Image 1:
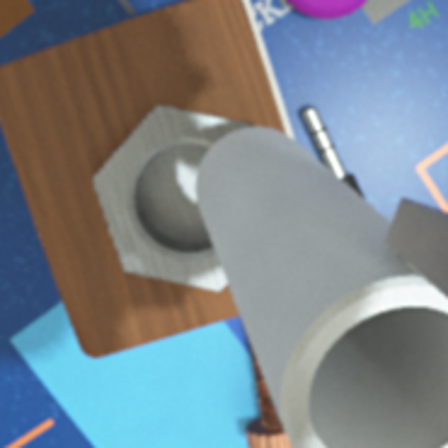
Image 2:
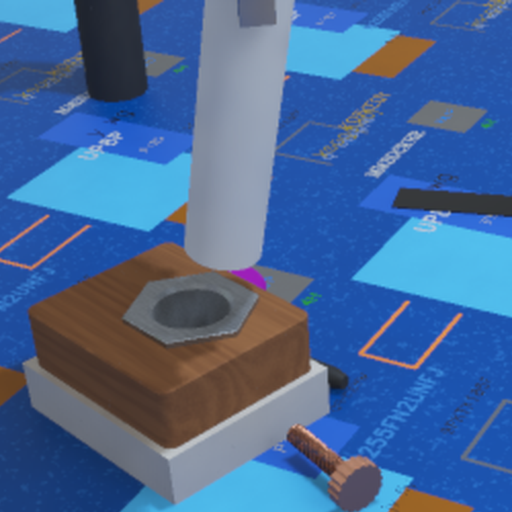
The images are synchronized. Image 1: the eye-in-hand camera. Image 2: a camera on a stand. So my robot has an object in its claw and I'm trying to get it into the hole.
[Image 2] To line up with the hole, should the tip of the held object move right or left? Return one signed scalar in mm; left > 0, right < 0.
17
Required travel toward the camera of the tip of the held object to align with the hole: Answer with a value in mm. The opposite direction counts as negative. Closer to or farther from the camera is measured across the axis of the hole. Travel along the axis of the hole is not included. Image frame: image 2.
12
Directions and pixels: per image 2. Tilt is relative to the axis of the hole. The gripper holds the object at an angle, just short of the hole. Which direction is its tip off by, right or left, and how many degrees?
Left, 10 degrees
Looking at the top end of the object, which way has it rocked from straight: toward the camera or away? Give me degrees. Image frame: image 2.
Toward the camera, 5°
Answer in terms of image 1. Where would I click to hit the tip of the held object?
[255, 186]
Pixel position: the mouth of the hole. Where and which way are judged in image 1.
[188, 199]
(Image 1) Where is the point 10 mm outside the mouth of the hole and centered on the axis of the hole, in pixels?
[187, 203]
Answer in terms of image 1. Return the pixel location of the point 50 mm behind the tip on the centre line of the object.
[291, 236]
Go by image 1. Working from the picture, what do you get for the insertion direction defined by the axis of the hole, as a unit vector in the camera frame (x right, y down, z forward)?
[0.00, -0.14, 0.99]
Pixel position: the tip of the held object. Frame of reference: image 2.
[222, 248]
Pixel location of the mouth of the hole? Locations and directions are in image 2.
[190, 305]
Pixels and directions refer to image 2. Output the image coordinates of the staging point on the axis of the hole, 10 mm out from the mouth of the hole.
[188, 286]
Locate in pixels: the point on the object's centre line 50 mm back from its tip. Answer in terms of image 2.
[233, 149]
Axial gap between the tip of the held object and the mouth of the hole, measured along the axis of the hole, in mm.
20 mm
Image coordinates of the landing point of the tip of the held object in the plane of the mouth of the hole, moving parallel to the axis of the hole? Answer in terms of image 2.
[226, 287]
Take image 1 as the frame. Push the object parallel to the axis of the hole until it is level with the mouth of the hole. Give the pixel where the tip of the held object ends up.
[253, 180]
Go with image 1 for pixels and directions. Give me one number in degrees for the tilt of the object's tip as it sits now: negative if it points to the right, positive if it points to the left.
+8°
